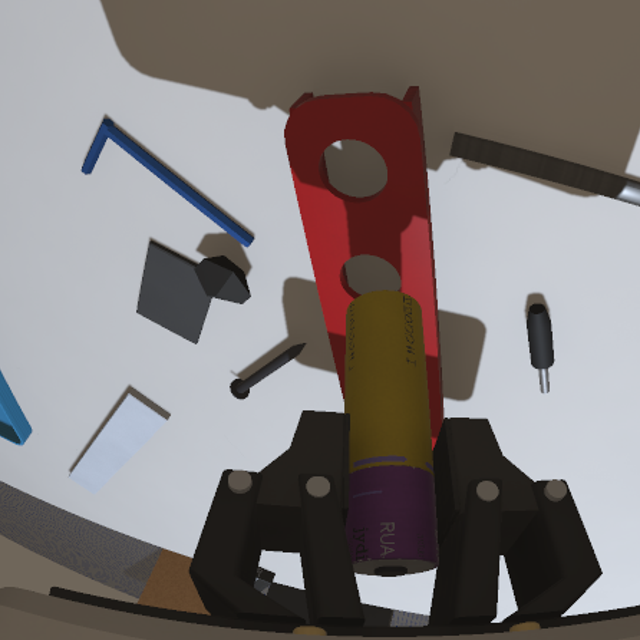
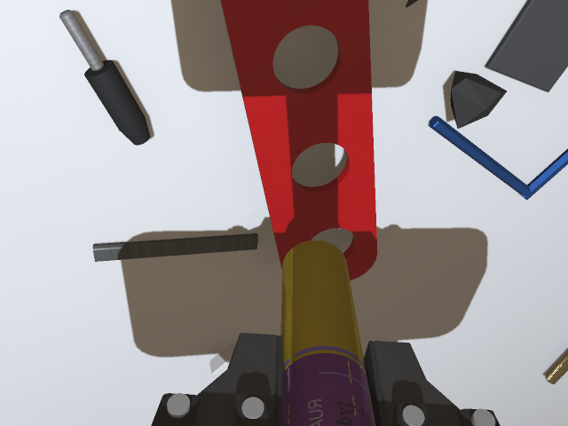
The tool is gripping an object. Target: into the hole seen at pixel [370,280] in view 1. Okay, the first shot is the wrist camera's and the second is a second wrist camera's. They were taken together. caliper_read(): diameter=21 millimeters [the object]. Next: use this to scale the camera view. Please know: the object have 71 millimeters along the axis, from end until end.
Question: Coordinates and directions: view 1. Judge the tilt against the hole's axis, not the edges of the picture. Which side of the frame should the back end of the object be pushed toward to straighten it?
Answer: Left
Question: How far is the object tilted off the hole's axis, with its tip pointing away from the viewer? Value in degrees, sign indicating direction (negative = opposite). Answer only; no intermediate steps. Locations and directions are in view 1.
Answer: -9
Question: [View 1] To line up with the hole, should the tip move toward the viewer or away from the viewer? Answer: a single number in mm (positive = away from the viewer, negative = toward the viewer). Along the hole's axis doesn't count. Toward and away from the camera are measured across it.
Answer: +17
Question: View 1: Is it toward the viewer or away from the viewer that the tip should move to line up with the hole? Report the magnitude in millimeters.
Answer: away, 17 mm
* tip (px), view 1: (383,312)
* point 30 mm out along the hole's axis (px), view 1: (348,340)
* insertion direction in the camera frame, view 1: [0.23, -0.59, 0.77]
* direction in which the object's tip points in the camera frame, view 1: [0.00, -0.76, 0.65]
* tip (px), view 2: (314,267)
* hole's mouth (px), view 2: (321,168)
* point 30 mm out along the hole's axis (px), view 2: (347,222)
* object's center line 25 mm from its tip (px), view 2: (318,318)
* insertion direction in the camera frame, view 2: [-0.23, -0.62, 0.75]
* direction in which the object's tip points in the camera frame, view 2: [0.00, -0.47, 0.88]
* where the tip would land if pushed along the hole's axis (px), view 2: (291,206)
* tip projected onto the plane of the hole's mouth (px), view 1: (403,248)
